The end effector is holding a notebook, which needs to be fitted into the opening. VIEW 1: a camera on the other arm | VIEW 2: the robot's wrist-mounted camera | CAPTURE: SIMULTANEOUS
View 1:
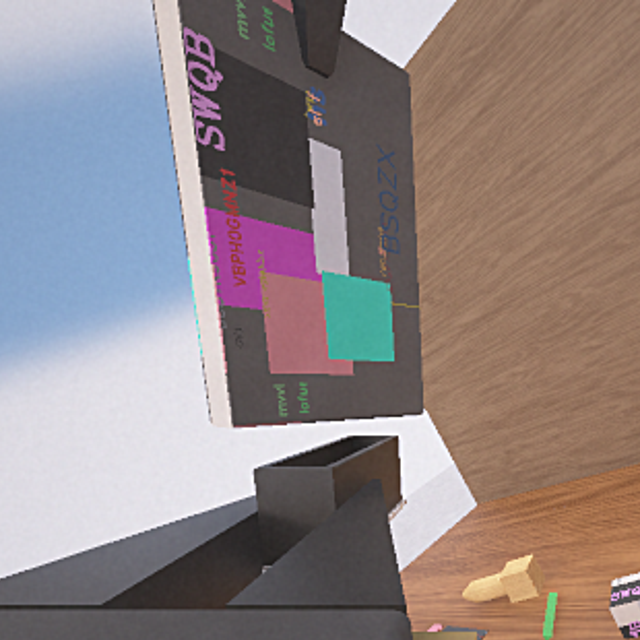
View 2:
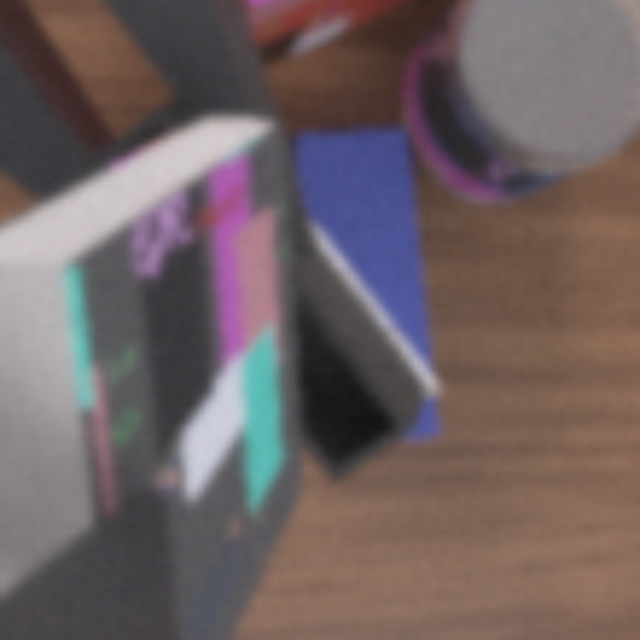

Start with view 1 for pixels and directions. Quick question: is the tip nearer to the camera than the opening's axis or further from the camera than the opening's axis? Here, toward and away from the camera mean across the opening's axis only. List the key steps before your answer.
View 1: tip at (332, 419), opening at (341, 448)
View 2: tip at (256, 313), opening at (251, 305)
Let g be the gap along the axis, d the offset away from view 1's camera, and s the offset to the right in view 1
s ≈ -2.2 mm
In view 1 it looks 9.0 mm out along the axis: 0.99 g + 0.13 d = 9.0
In view 2 it looks 1.5 mm across the axis (right is positive): 0.99 d + 0.16 s = 1.5
Solving: g = 8.8 mm, d = 1.9 mm
Answer: Further

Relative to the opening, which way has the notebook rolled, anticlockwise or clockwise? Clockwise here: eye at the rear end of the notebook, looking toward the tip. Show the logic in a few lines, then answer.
Across its tip, its midline runs from (223, 427) to (410, 414)
Matched to the opening, that would run from (285, 429) to (363, 413)
So it's rolled about 37° clockwise
Answer: Clockwise

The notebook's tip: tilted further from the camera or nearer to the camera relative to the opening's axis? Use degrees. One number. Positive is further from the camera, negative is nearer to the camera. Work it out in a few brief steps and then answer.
If it were straight, the notebook would be seen about 86° from end-on
It's seen about 86° from end-on
Its rear end leans 86 - 86 = 0°
Answer: 0

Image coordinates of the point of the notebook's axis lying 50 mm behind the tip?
(317, 248)

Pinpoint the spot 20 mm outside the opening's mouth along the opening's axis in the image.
(336, 383)

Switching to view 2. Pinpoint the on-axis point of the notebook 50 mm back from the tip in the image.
(182, 403)

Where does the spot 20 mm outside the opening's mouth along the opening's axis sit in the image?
(226, 334)

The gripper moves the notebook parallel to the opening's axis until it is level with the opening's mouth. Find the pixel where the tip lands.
(266, 301)

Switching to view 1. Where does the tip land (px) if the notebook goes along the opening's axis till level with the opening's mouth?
(334, 447)
